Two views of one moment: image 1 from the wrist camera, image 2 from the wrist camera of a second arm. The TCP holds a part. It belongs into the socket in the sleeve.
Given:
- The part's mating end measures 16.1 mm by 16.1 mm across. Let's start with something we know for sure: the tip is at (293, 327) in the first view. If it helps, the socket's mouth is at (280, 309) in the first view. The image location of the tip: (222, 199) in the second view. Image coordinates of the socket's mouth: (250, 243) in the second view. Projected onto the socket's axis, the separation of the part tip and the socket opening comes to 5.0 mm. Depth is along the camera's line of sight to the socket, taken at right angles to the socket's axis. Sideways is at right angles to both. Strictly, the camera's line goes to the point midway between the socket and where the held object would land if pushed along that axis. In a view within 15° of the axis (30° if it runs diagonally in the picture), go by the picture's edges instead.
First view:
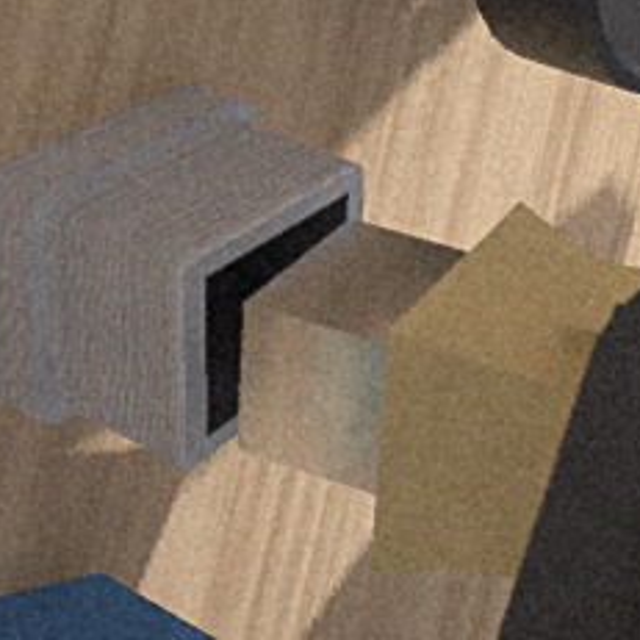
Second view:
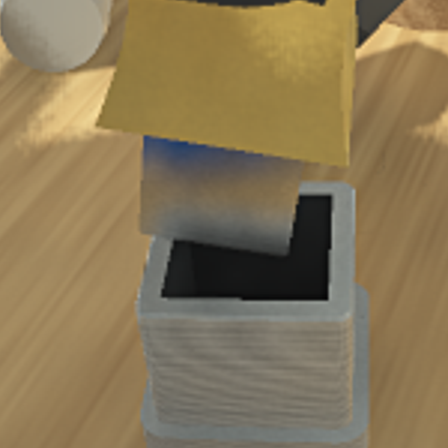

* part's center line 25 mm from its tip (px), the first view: (518, 396)
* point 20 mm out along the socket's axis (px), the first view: (431, 376)
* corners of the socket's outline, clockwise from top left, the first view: (204, 277), (348, 192), (346, 336), (206, 438)
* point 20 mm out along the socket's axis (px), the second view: (239, 95)
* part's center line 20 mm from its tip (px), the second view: (240, 50)
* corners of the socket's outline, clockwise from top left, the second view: (183, 192), (332, 193), (328, 301), (160, 298)
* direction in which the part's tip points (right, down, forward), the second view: [-0.13, 0.75, 0.65]
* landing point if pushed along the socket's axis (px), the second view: (226, 233)
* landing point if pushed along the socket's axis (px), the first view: (256, 310)

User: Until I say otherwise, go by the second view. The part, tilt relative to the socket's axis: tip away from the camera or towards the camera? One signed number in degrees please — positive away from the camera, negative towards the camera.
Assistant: 3

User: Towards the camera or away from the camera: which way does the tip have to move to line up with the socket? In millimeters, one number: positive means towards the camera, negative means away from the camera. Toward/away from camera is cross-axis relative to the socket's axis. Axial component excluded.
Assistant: 2

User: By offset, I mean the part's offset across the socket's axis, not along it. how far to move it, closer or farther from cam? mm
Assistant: closer, 2 mm

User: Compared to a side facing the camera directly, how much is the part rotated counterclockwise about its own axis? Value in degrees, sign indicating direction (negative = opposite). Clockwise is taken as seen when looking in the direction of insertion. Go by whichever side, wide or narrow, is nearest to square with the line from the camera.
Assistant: -4

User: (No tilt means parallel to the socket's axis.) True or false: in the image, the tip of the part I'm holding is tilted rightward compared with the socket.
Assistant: False

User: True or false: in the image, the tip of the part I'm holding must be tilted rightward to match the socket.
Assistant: True

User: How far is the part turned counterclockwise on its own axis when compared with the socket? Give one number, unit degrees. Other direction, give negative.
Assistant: -2

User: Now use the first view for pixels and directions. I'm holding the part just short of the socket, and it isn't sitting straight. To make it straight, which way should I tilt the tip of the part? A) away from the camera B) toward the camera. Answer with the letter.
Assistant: A

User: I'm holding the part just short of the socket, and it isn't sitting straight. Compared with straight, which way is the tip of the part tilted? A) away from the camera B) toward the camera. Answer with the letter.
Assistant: B
